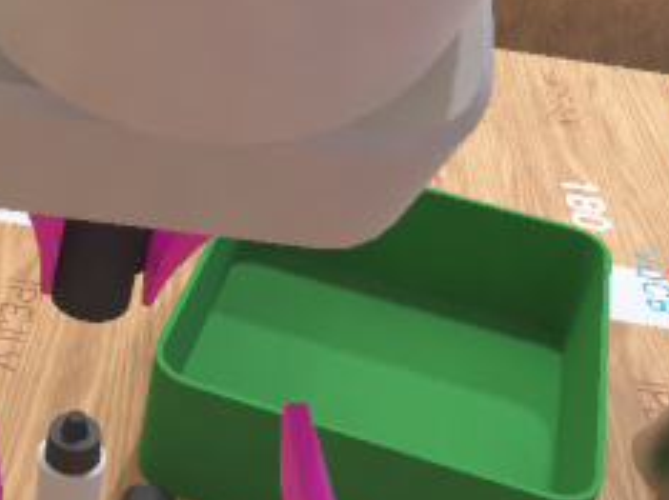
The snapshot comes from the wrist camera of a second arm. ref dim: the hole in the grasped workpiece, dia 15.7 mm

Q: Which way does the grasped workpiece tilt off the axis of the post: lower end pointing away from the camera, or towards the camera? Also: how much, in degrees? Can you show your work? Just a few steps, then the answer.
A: Lower end at (90, 297)
10 mm back along its center line: (96, 262)
If it were straight, that would be at (94, 262)
The difference has a component of 0.2 px away from the camera
At about 2.77 px/mm, that's 0.2 / 2.77 = 0.1 mm
Its upper end leans asin(0.1 / 10) = 1° that way, so its lower end points towards the camera
Answer: towards, 1 deg
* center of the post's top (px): (76, 415)
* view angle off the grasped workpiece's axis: 51 deg
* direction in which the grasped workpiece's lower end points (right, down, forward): [-0.14, 0.79, 0.60]
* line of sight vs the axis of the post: 45 deg
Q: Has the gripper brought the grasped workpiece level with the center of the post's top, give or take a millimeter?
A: no
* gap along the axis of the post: 37.5 mm
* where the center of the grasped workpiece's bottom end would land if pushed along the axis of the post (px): (77, 415)
